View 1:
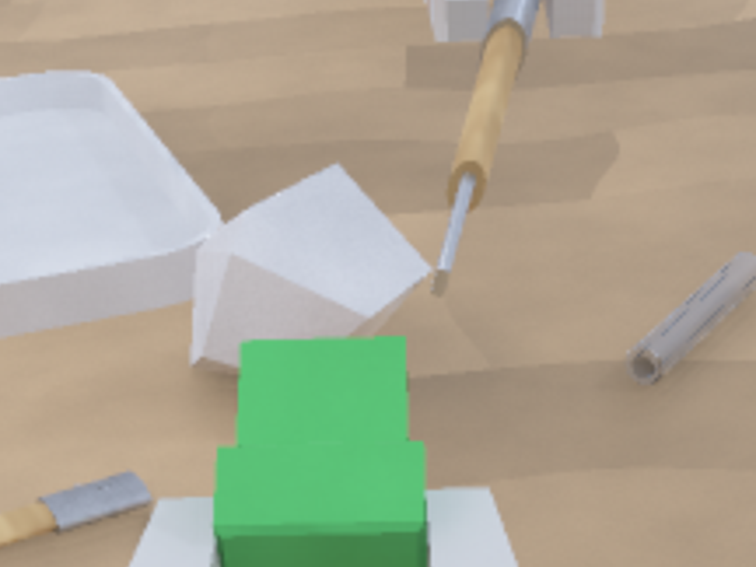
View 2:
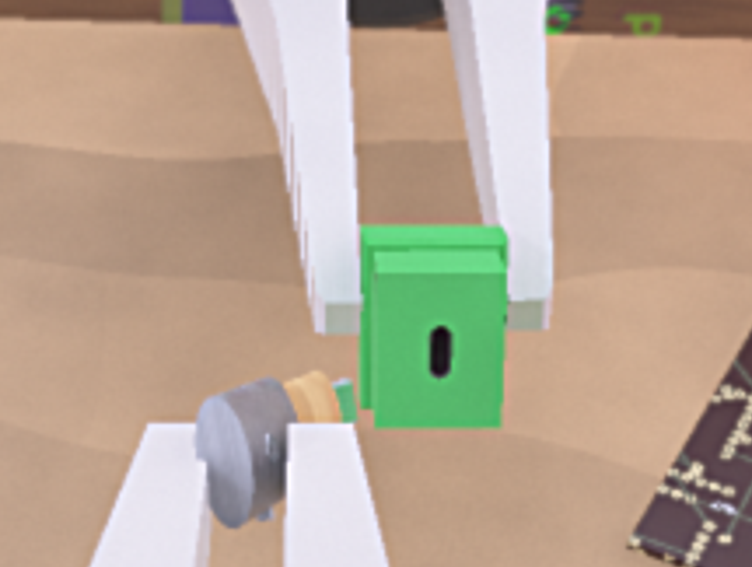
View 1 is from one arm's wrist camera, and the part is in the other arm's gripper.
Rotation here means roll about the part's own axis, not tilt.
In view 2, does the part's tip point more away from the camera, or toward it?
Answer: Away
